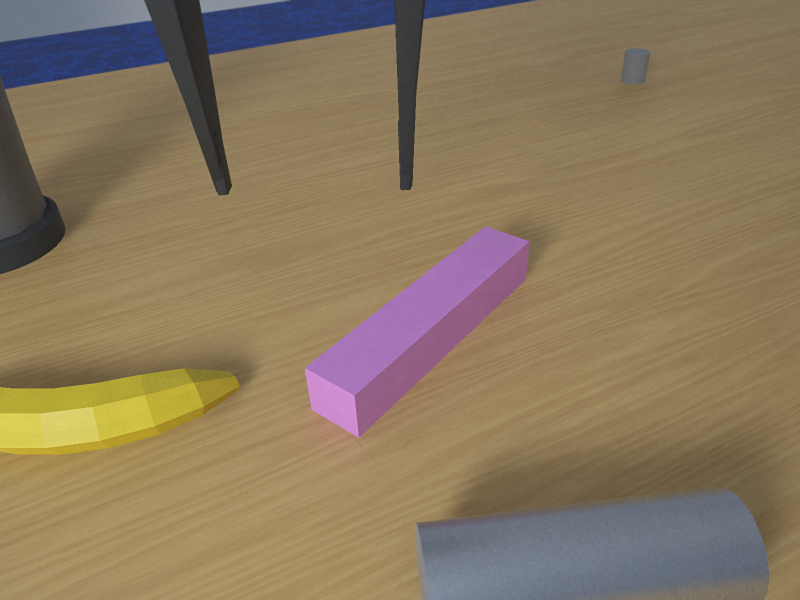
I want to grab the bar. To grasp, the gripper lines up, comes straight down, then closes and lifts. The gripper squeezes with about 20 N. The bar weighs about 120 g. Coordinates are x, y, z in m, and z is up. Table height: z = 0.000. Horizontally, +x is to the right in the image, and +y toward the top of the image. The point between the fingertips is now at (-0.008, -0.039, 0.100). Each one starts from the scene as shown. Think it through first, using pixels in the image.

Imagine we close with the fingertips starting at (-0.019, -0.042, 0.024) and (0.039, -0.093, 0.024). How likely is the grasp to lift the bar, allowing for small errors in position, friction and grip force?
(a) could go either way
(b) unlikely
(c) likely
Open fingertips: (308, 323) and (423, 390)
Their height above the table: 0.024 m
Way in: clear.
The fingers overlap it by 0.004 m from their tips.
Width at the pads: 0.030 m
Once gripped, the pads press on it head-on.
Weight: about 120 g
Center of mass: (430, 317), 0.054 m horizontally from the middle of where it's gripped
The pads can hold that.
Answer: c

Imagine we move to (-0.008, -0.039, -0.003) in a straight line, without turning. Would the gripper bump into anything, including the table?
Path of the gripper's tip: (315, 188) to (336, 358)
Height above the table: 0.100 m to -0.003 m
After 0.073 m, a finger hits the bar at (406, 317).
Answer: Yes
